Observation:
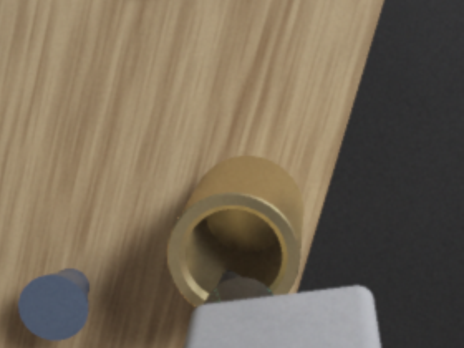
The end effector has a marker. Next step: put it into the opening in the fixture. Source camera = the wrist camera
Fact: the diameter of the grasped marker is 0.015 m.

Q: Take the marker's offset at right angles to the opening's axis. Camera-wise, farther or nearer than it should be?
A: Farther
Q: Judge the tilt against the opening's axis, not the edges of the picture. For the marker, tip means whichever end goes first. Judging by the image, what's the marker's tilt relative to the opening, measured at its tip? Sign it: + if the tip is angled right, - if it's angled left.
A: -9°
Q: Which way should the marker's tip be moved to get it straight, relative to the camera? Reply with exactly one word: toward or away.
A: toward
